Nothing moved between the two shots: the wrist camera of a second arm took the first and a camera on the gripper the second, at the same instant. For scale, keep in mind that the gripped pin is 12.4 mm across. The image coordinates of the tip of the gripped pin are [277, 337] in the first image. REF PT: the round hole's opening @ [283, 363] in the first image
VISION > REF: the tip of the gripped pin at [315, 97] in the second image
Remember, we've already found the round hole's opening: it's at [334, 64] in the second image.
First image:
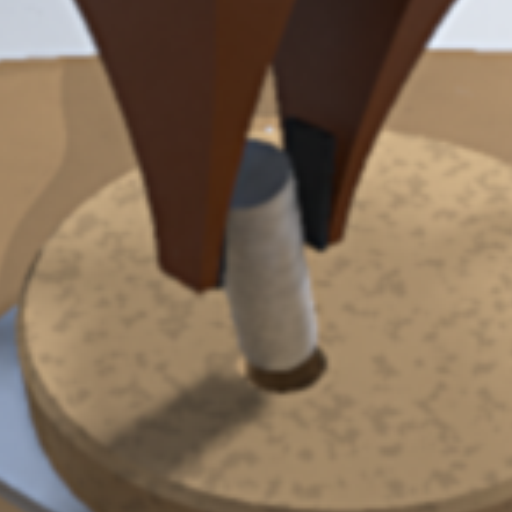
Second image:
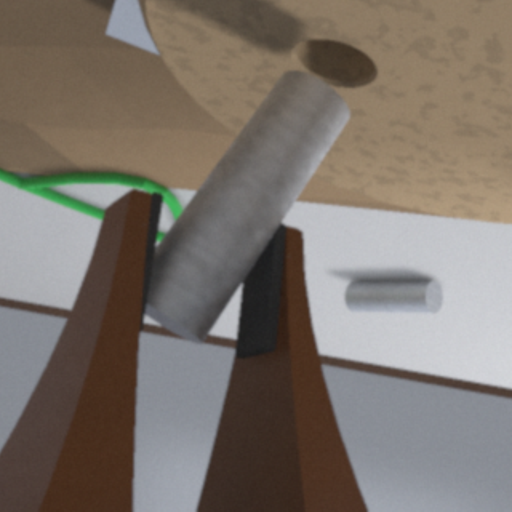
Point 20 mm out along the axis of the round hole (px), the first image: [282, 264]
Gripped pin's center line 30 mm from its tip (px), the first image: [253, 218]
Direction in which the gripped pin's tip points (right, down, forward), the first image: [0.08, 0.44, 0.90]
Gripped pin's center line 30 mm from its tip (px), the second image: [204, 258]
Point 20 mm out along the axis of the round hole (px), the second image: [304, 176]
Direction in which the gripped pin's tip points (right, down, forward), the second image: [0.46, -0.76, 0.46]
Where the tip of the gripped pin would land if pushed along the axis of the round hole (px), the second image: [325, 61]
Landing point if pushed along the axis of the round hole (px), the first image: [278, 369]

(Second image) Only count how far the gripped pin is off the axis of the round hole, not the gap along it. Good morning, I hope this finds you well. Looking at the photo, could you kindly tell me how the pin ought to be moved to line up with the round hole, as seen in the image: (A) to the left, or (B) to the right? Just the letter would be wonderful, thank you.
B

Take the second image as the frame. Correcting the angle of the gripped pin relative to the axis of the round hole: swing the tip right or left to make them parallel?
Left

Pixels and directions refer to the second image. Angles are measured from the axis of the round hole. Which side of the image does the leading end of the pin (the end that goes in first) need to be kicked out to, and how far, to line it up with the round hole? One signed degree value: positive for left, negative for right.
17°

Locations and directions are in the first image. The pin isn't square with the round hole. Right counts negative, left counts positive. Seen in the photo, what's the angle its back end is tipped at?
6°
